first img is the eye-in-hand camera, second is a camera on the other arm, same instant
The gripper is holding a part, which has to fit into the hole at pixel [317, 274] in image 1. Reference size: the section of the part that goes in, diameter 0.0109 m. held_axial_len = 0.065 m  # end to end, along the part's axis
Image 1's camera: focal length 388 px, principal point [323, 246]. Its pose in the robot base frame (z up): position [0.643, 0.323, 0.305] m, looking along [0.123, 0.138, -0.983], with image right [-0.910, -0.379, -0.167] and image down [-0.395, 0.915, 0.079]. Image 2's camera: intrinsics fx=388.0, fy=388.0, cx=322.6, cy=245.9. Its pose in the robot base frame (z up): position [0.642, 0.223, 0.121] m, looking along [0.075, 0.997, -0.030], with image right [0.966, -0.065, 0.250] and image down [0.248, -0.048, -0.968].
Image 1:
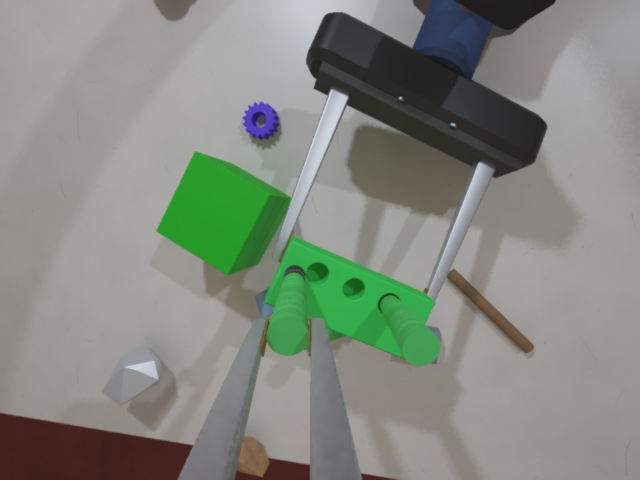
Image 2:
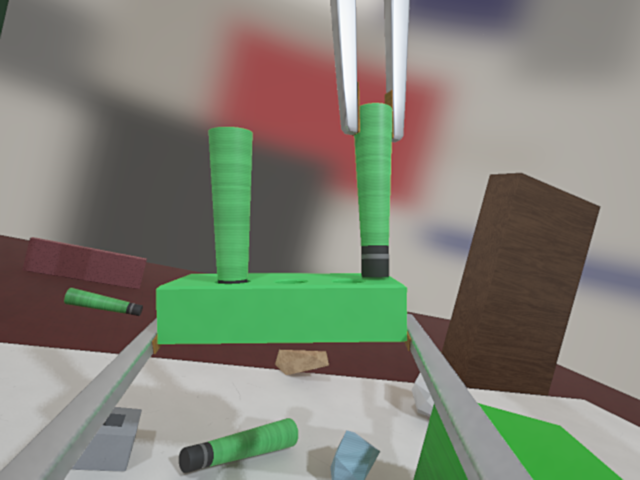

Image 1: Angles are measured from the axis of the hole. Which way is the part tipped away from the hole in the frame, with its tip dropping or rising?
rising
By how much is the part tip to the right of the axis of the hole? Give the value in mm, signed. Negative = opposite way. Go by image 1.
-12
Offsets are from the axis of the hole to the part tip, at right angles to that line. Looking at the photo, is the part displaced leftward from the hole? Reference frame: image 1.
Yes
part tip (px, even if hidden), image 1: [294, 274]
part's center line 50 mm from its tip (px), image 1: [289, 317]
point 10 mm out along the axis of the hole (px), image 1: [318, 279]
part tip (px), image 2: [375, 277]
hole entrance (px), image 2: [348, 280]
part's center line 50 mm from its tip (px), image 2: [373, 149]
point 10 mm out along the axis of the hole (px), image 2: [348, 254]
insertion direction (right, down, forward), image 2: [0.00, 1.00, 0.05]
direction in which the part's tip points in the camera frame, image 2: [0.01, 1.00, -0.06]
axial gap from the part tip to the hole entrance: 1 mm
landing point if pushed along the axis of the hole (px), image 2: [375, 279]
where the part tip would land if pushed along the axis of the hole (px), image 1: [294, 274]
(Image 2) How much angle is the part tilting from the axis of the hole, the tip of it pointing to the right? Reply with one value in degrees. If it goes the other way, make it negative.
1.1
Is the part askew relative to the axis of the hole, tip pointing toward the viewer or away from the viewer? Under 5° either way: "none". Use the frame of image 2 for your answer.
toward
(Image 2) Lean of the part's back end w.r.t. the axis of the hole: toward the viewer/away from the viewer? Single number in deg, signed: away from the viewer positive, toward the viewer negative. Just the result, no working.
6.1
